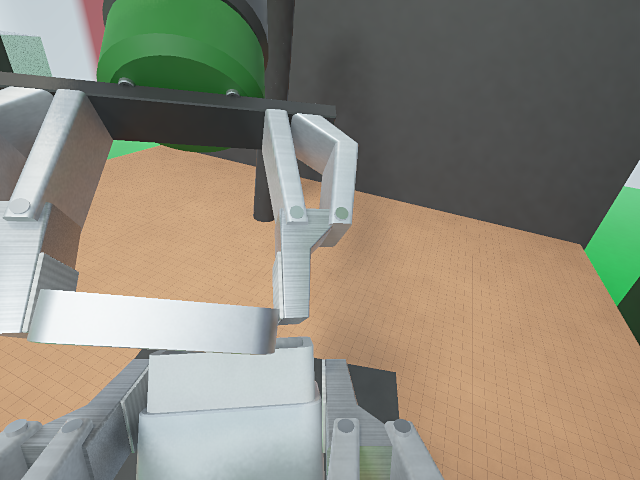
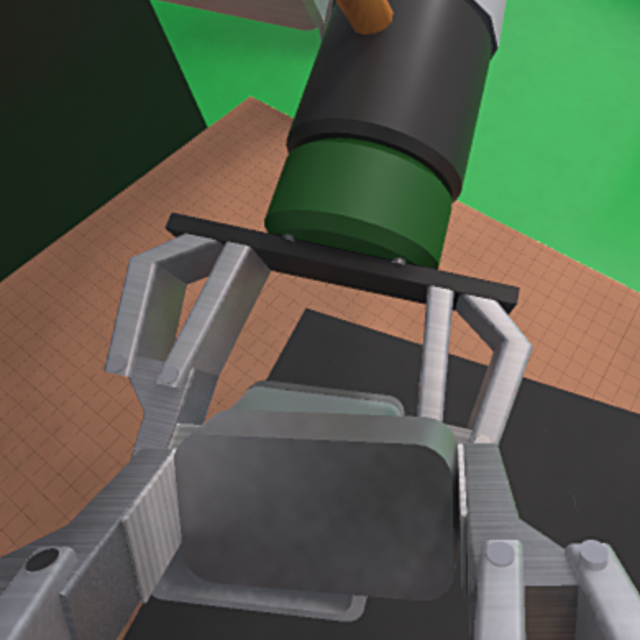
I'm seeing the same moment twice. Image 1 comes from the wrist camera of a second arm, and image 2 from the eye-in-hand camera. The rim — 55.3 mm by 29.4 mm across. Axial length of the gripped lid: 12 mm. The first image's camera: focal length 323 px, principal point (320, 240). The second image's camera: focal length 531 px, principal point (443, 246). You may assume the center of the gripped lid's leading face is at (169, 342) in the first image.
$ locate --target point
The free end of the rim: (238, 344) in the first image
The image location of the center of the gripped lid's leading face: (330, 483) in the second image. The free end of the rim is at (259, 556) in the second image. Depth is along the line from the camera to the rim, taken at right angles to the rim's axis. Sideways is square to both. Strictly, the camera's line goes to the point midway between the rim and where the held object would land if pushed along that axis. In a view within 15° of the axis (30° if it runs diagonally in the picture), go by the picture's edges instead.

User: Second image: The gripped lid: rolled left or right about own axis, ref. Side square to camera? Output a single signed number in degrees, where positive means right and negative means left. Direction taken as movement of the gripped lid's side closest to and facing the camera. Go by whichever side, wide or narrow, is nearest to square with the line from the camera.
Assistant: -31
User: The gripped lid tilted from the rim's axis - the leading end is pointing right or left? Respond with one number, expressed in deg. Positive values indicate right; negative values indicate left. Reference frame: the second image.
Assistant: 6
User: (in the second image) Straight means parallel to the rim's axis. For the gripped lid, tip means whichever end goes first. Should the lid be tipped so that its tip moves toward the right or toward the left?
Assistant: Its tip should move toward the left.
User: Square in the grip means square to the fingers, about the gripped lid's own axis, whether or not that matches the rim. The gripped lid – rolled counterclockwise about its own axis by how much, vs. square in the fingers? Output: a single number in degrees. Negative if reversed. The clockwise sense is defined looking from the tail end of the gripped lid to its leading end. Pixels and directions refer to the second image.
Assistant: 0
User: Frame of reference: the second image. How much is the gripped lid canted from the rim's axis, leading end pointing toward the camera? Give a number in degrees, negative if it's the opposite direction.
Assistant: 5
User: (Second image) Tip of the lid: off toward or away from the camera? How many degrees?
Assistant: Toward, 5°
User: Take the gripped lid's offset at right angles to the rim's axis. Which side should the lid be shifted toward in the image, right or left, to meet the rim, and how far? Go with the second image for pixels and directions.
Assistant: Left, 8.3 mm
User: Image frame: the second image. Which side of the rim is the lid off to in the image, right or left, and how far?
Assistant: Right, 8.3 mm
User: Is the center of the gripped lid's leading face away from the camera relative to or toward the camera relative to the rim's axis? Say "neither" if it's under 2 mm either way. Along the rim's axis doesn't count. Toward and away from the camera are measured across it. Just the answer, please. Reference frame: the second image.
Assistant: toward
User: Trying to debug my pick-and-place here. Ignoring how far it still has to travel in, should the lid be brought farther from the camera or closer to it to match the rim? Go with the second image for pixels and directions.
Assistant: Farther
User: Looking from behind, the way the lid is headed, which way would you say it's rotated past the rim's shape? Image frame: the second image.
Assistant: Counterclockwise.
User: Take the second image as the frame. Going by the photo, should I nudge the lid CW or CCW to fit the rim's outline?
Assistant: Nudge it 9° CW.
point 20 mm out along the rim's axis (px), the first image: (238, 291)
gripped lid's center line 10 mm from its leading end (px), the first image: (175, 308)
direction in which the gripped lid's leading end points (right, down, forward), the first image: [-0.08, 0.97, -0.22]
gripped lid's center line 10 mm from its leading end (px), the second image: (314, 510)
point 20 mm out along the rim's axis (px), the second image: (226, 621)
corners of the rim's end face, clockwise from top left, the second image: (153, 488), (375, 515), (362, 623), (145, 597)
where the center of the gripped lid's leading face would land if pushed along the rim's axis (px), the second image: (334, 472)
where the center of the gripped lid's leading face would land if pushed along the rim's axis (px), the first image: (169, 360)
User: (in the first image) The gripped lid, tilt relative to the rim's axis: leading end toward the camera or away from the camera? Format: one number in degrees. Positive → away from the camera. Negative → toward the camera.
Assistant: -1
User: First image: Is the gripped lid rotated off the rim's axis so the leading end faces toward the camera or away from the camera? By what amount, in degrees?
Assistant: toward, 1°
